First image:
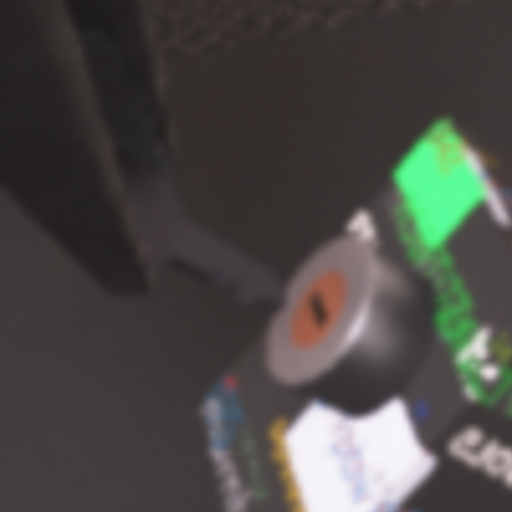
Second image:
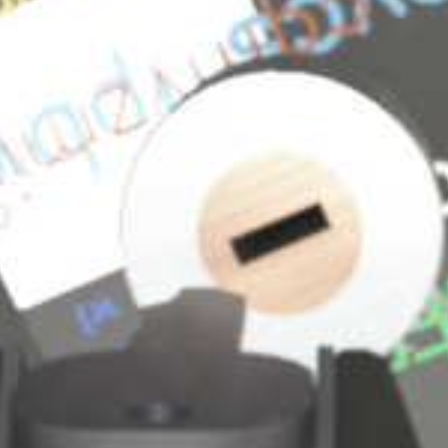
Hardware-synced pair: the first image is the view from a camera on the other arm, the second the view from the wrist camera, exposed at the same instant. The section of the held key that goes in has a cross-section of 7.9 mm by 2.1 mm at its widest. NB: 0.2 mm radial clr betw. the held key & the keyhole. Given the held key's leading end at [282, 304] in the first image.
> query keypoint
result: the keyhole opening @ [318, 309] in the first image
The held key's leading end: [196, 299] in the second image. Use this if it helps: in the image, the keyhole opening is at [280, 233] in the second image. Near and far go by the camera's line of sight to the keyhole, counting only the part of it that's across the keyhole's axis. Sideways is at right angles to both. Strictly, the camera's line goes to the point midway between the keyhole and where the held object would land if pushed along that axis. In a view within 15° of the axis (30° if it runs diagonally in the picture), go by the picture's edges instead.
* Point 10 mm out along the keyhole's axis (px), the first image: [269, 282]
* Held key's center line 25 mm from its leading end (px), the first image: [152, 227]
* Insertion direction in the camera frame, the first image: [0.81, 0.32, 0.49]
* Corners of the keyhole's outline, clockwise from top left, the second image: [227, 239], [320, 199], [332, 228], [240, 267]
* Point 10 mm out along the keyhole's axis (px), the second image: [271, 257]
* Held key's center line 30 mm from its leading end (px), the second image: [166, 409]
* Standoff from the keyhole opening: 9 mm
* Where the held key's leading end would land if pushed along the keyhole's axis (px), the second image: [208, 274]
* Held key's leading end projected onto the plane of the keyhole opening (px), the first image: [329, 330]
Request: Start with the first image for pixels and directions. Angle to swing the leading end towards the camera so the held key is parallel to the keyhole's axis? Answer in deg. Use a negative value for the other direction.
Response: -1
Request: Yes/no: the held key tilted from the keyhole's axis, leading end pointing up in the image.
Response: No
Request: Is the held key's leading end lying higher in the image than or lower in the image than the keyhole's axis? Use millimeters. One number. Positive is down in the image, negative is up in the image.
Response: 2
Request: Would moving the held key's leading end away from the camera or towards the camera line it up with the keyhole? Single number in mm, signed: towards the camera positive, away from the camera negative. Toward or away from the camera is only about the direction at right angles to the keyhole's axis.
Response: -7
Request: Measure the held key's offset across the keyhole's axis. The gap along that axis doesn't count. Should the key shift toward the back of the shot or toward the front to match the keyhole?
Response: Toward the back
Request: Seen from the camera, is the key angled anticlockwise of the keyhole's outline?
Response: No
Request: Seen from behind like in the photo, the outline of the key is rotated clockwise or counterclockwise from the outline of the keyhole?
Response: clockwise
